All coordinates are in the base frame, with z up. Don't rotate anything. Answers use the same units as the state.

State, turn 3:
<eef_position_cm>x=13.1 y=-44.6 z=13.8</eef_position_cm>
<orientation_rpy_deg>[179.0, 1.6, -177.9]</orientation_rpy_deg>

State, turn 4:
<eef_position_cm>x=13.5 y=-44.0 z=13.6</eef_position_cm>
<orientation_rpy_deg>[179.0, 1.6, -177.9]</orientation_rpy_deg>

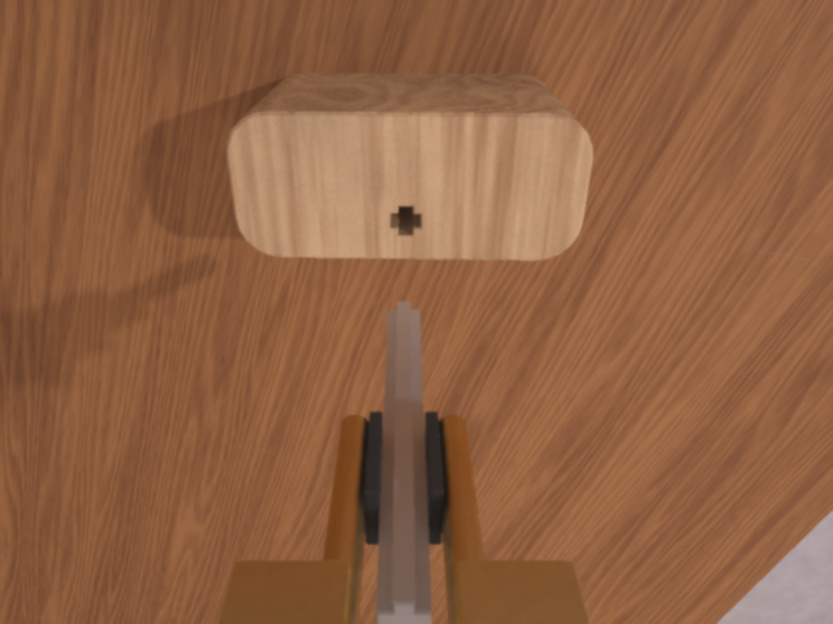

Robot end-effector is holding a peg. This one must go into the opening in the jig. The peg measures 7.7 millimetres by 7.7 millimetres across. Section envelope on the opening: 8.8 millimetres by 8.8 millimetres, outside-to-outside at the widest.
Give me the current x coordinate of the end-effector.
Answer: 13.5 cm

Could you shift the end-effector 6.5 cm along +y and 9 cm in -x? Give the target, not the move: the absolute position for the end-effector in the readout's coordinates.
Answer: x=4.5 y=-37.5 z=13.6
